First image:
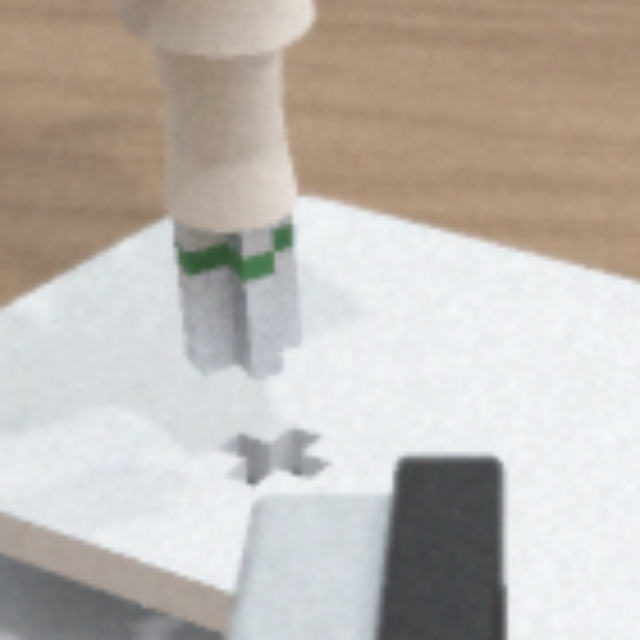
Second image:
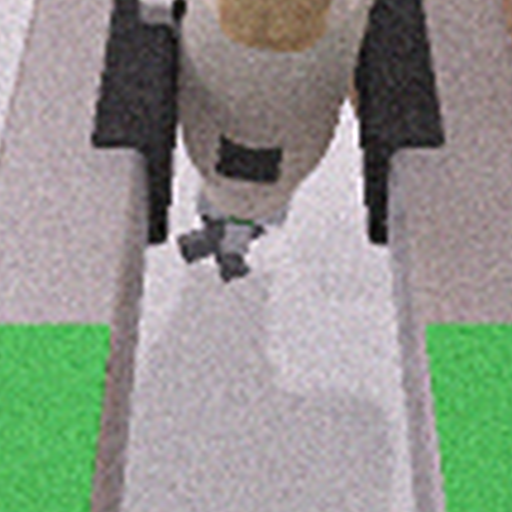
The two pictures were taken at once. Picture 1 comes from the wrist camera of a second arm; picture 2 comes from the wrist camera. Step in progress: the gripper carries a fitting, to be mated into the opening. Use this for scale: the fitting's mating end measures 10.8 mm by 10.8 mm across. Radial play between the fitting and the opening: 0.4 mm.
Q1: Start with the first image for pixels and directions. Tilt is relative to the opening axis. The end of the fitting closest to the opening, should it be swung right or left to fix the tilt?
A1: It should be swung left.
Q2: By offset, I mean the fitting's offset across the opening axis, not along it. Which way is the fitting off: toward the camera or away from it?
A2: Toward the camera, 1.1 mm.
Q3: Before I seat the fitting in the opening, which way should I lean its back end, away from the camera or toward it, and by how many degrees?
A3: Away from the camera, by 3 degrees.
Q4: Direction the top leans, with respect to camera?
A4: Toward the camera.
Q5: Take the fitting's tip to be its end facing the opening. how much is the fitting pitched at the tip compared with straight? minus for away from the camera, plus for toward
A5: -3°
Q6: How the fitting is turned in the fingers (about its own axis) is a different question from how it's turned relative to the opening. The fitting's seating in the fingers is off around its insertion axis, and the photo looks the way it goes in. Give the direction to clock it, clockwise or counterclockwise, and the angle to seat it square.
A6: counterclockwise, 8°
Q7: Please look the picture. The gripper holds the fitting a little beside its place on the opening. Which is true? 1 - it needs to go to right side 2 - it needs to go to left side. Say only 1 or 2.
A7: 1
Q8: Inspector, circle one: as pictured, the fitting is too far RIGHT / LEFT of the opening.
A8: Left
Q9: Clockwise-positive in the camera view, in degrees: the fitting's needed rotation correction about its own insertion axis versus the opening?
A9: -29°
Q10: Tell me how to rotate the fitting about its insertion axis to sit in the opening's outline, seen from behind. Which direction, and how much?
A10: Counterclockwise, 29 degrees
